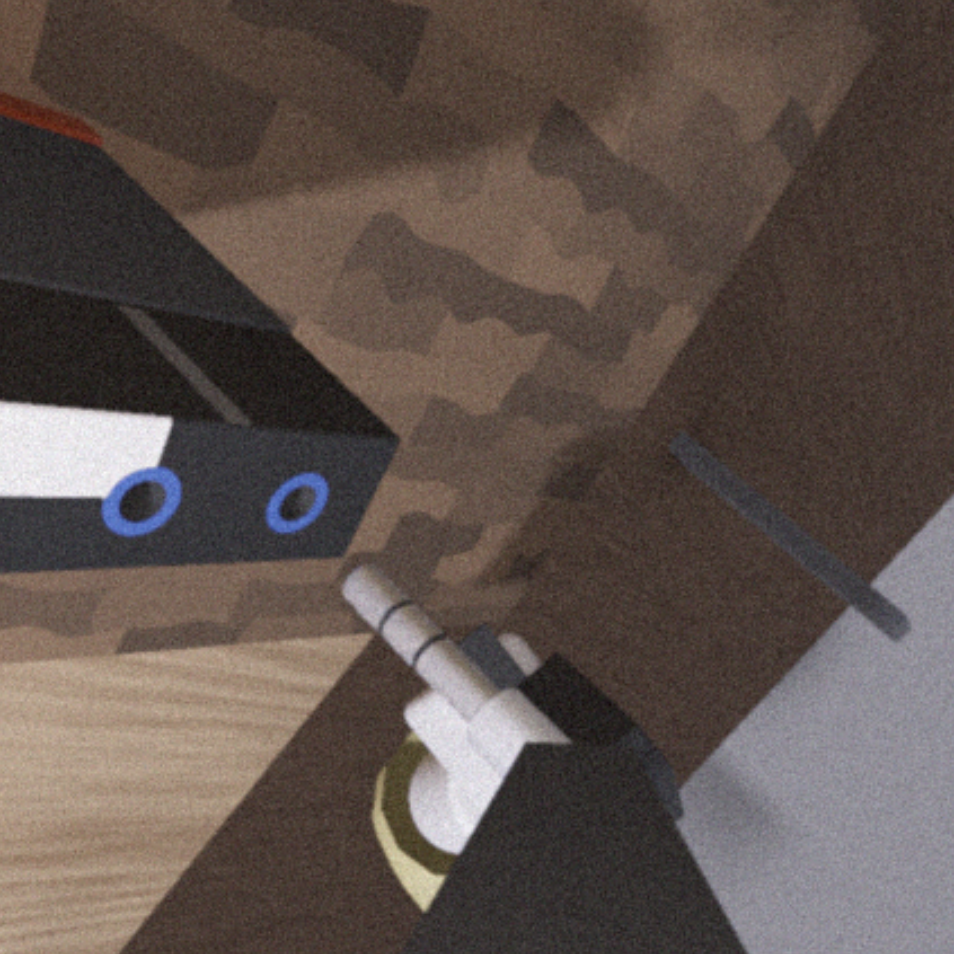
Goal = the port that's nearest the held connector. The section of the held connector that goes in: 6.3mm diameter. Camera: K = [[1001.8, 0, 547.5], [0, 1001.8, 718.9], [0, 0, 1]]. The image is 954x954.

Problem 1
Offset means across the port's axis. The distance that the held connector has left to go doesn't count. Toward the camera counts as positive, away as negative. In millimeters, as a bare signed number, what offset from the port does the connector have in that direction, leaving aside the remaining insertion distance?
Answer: 2.8
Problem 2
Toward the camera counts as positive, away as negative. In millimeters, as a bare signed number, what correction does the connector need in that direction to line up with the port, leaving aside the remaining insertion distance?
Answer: -2.8
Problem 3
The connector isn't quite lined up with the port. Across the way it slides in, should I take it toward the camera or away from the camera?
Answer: away
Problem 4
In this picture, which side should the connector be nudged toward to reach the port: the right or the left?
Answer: It should be nudged toward the right.
